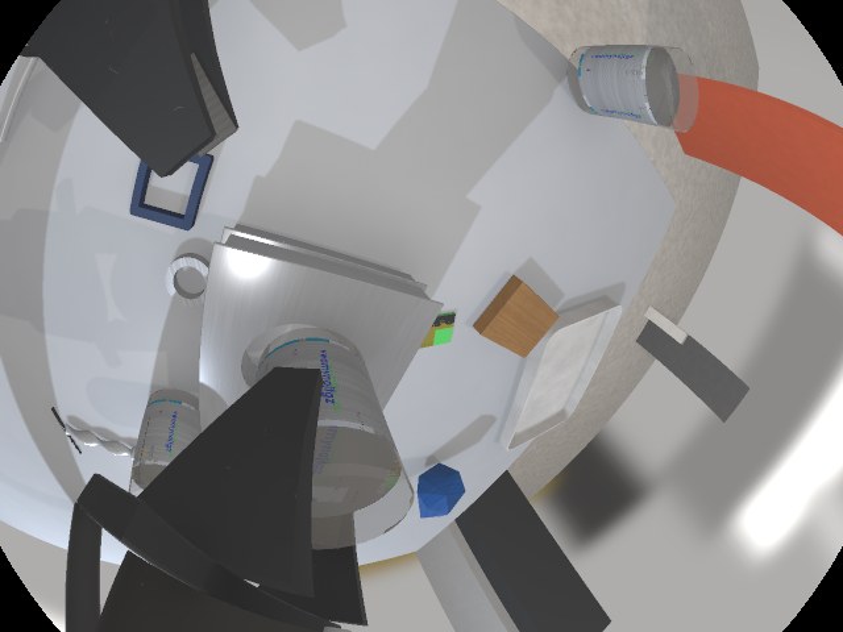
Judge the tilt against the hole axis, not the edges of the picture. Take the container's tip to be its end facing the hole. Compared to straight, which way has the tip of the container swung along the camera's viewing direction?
Away from the camera
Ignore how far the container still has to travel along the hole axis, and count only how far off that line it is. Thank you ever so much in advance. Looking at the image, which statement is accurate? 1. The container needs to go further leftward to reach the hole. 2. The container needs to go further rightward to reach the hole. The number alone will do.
1
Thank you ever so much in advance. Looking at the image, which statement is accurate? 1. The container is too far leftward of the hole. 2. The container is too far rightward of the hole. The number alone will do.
2
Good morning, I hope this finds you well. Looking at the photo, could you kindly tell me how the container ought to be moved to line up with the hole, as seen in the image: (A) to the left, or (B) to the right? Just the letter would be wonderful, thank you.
A
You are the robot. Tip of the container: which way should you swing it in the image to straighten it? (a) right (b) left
b
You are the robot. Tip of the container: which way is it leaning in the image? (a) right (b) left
a
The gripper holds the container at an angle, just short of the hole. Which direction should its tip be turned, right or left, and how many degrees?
Left, 4 degrees
